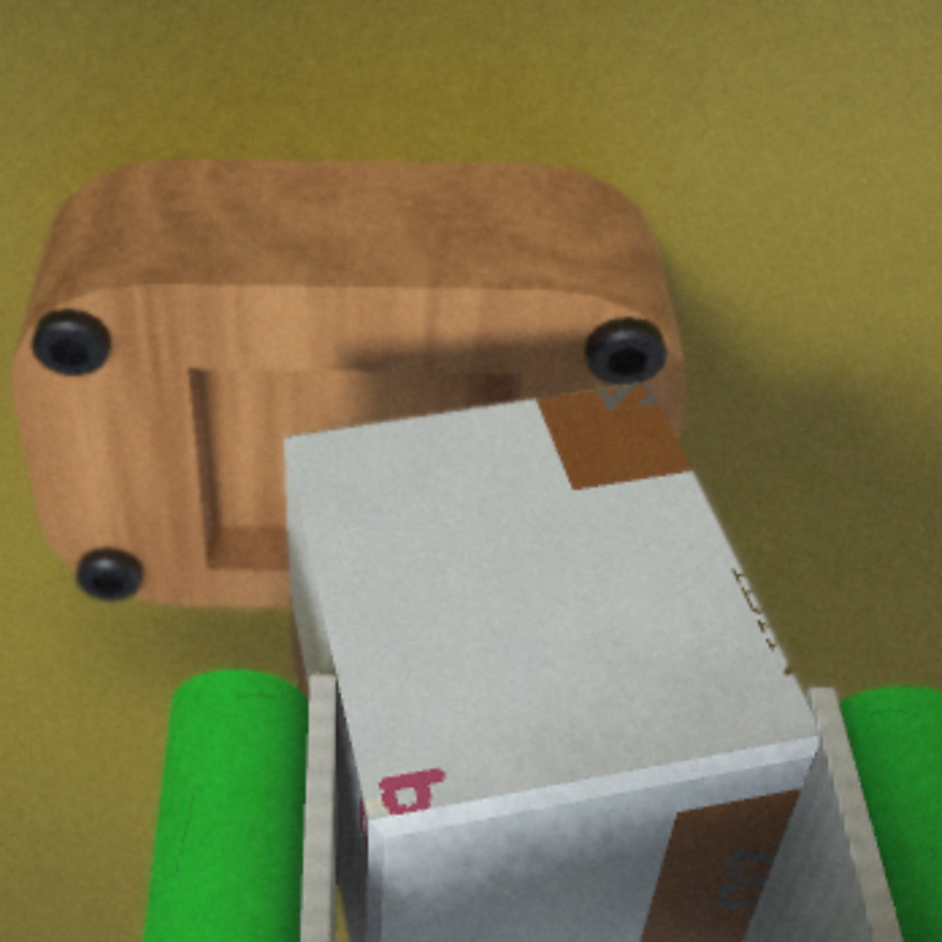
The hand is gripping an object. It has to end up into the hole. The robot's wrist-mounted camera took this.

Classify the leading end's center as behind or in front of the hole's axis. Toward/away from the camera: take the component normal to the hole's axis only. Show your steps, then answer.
Leading end at (457, 518), hole at (353, 478)
Gap along the axis ≈ 12.1 mm
Pushed straight in, it lands at (450, 390)
Its miss has a component of 88.0 px toward the viewer
Scale that way ≈ 8.38 px/mm
Offset = 88.0 / 8.38 = 10.5 mm
So: In front
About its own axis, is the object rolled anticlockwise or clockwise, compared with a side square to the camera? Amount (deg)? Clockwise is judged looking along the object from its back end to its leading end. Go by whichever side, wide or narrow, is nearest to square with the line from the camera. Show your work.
Across its leading end, its midline runs from (296, 544) to (613, 493)
Square to the camera, that would run from (302, 568) to (613, 469)
So it's rolled about 14° clockwise
So: Clockwise, 14°
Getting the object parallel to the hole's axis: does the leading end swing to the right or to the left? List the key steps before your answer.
Leading end at (457, 518)
20 mm back along its center line: (544, 788)
If it were straight, that would be at (472, 794)
The difference has a component of 73.0 px to the right
At about 16.92 px/mm, that's 73.0 / 16.92 = 4.3 mm
Its back end leans asin(4.3 / 20) = 12° that way, so its leading end points to the left
So: Right
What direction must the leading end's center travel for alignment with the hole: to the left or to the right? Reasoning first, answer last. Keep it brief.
Leading end at (457, 518), hole at (353, 478)
Gap along the axis ≈ 12.1 mm
Pushed straight in, it lands at (450, 390)
Its miss has a component of 98.6 px to the right
Scale that way ≈ 12.67 px/mm
Offset = 98.6 / 12.67 = 7.8 mm
So: Left
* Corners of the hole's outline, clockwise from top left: (188, 368), (521, 374), (499, 575), (207, 569)
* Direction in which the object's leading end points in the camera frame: [-0.18, -0.61, 0.77]
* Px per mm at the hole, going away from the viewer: 7.9
